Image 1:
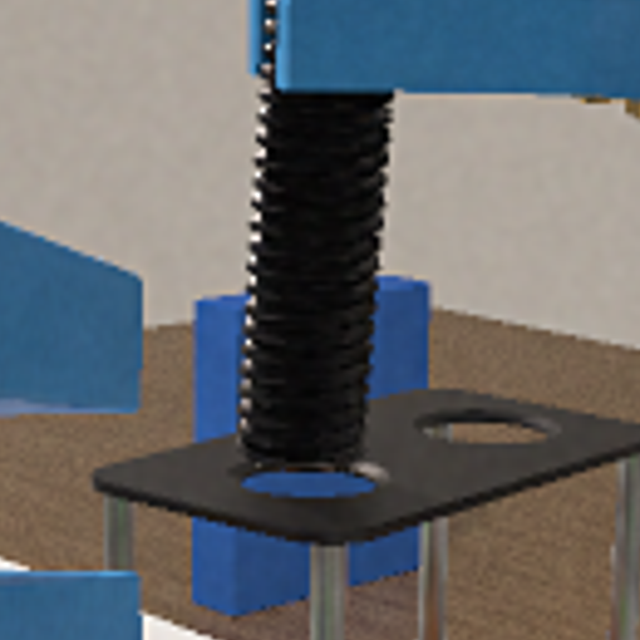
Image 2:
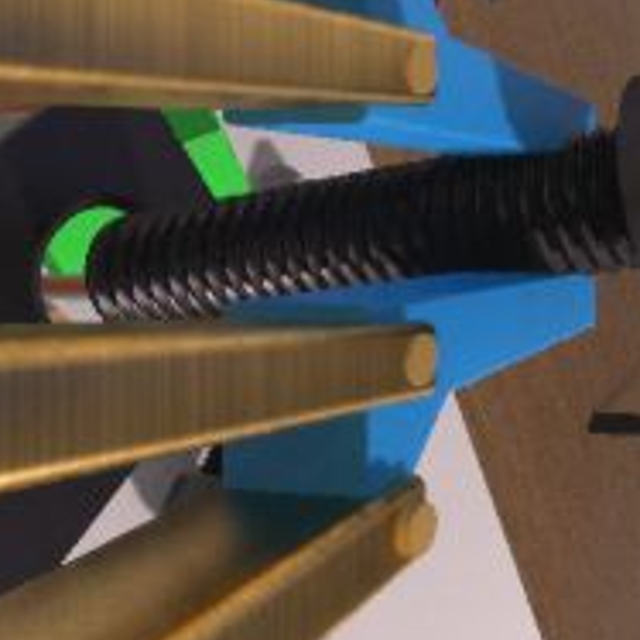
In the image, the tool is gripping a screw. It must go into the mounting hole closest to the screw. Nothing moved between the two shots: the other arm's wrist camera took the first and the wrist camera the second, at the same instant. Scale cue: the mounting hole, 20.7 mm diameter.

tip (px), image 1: x=299, y=450
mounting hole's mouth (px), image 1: x=308, y=475
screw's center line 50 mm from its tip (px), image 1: x=324, y=125
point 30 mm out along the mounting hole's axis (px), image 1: x=313, y=278
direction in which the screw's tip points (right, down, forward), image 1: [-0.10, 0.92, 0.38]
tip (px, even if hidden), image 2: x=139, y=276
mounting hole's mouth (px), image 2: x=110, y=276
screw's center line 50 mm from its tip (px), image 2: x=432, y=228
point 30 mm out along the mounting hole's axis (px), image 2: x=283, y=279
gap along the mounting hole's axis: 4 mm
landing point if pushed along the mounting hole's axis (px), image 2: x=117, y=276
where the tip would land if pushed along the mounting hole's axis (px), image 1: x=299, y=475

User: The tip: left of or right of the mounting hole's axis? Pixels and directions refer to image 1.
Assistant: left

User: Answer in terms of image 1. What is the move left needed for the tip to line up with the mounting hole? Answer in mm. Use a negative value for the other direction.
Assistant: -1

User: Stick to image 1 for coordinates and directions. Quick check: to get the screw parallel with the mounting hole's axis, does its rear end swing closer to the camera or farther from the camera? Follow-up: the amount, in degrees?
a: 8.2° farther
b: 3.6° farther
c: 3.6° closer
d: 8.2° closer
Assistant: a

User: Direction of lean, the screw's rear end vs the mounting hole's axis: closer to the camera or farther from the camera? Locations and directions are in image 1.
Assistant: closer

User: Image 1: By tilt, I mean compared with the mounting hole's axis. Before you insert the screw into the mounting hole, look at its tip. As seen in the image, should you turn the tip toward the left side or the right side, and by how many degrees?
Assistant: The right side, 2.7 degrees

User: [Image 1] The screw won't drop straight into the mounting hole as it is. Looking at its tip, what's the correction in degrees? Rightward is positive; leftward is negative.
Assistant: +2.7°

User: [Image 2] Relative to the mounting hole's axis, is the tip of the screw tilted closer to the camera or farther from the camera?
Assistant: farther

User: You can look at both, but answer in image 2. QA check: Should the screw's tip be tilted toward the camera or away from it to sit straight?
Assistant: The tip should be tilted 1.7° toward the camera.
